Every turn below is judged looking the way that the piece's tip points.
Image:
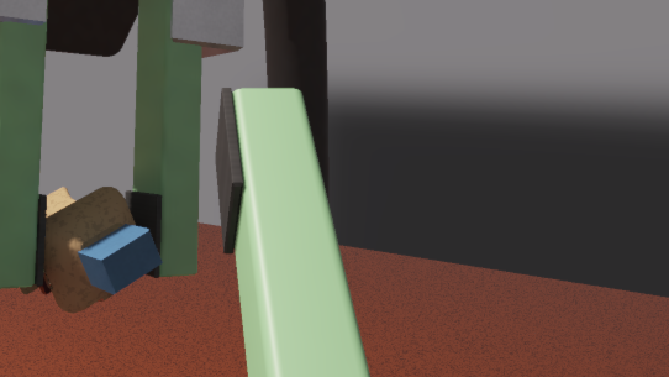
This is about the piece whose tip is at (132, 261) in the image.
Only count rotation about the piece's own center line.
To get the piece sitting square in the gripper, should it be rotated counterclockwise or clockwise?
counterclockwise

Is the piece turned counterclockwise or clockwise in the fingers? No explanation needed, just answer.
clockwise
